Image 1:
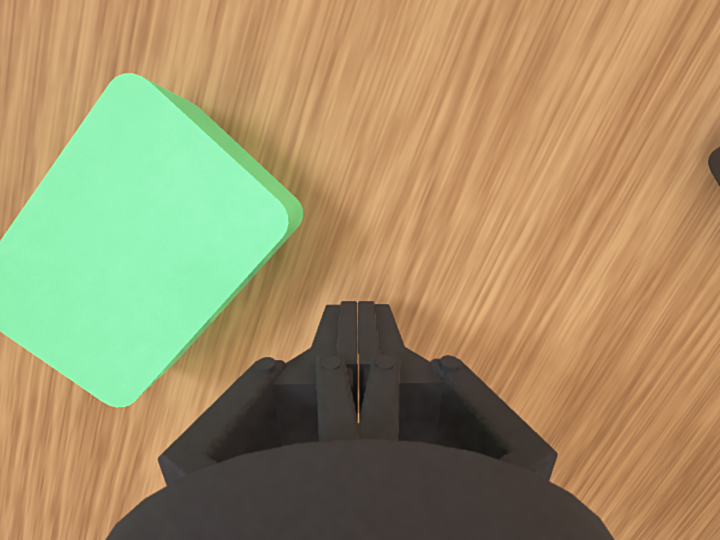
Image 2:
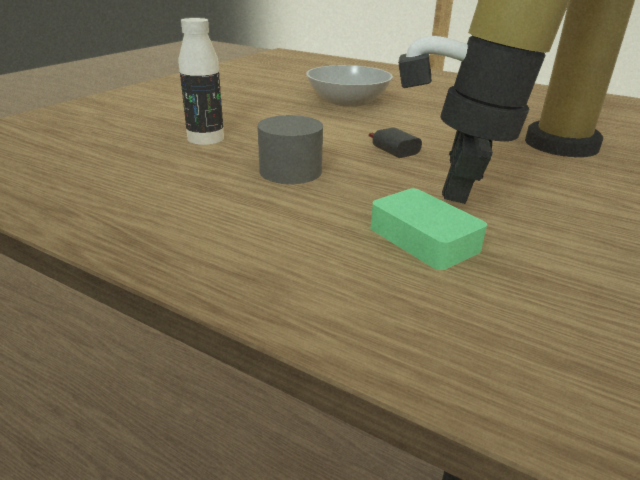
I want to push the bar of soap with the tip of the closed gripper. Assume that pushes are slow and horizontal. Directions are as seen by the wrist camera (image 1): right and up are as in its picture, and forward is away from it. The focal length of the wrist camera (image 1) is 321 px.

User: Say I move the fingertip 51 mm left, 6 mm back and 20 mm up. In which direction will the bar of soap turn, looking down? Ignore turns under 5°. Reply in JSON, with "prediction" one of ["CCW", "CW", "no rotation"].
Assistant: {"prediction": "no rotation"}

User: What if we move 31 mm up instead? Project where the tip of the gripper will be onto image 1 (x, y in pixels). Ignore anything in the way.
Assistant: (357, 241)
